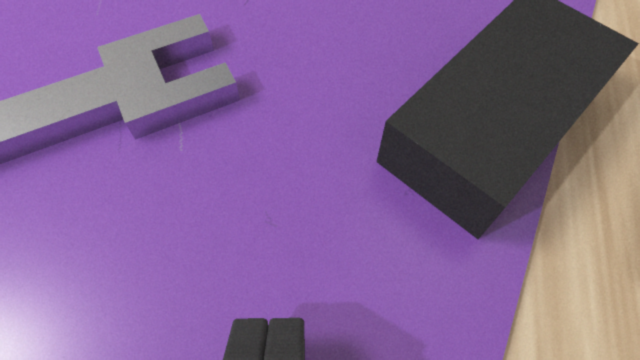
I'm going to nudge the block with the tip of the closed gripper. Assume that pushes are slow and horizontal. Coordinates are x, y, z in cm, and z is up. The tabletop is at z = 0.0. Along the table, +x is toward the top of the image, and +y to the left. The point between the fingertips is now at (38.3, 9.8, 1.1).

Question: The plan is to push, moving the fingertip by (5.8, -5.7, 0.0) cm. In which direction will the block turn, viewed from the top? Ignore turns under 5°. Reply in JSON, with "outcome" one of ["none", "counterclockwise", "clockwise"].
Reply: {"outcome": "none"}

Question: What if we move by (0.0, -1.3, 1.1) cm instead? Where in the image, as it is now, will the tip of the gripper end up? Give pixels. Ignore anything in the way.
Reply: (327, 330)

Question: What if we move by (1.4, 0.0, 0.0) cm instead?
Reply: (272, 278)
